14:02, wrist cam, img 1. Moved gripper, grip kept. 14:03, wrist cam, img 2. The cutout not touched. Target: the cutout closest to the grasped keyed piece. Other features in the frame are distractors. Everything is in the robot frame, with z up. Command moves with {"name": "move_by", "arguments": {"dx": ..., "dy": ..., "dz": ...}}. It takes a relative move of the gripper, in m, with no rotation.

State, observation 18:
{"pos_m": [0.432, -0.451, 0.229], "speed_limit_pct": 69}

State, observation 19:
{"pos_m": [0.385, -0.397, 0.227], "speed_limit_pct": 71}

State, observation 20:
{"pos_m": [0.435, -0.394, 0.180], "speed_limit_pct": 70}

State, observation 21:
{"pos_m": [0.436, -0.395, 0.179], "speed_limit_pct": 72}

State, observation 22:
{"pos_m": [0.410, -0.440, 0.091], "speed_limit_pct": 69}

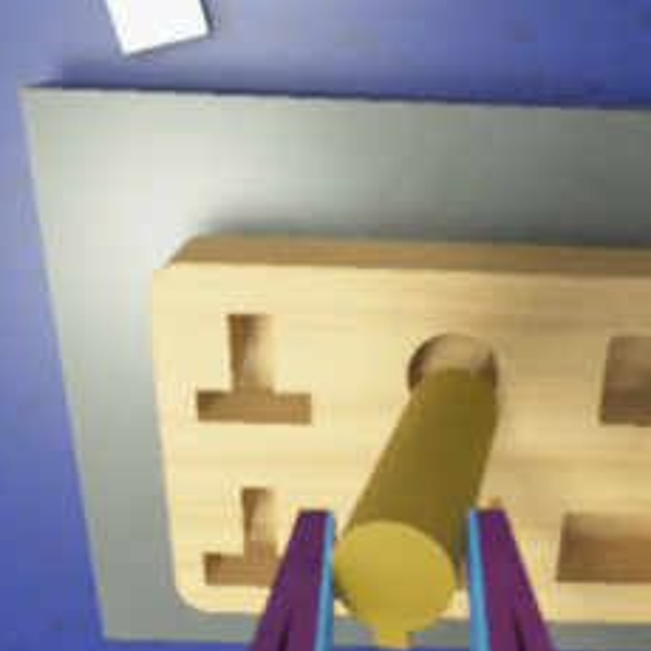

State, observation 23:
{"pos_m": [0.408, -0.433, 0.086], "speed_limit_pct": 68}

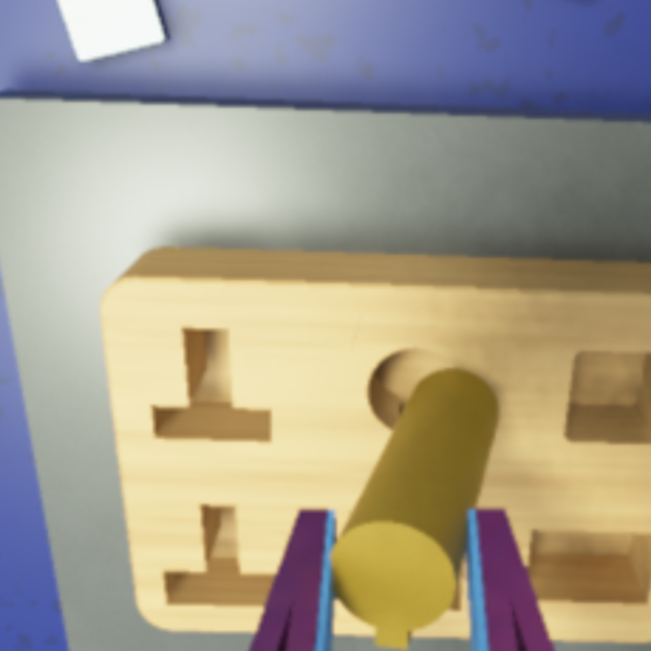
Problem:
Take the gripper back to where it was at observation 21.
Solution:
{"name": "move_by", "arguments": {"dx": 0.028, "dy": 0.038, "dz": 0.093}}
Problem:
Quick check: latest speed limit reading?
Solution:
68%
